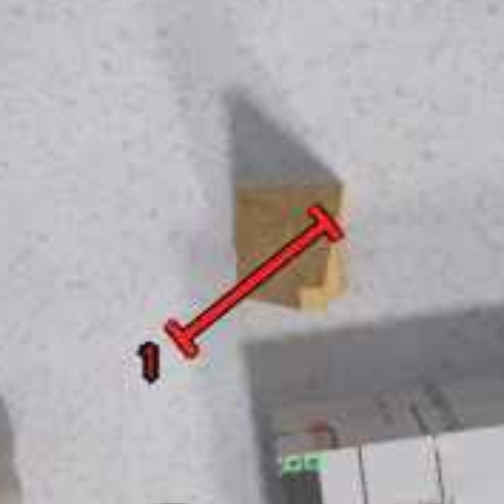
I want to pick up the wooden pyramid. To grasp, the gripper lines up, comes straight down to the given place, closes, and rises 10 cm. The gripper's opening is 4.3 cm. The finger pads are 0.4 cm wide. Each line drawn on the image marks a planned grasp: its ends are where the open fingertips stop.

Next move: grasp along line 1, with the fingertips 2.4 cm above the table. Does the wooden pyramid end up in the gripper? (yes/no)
no
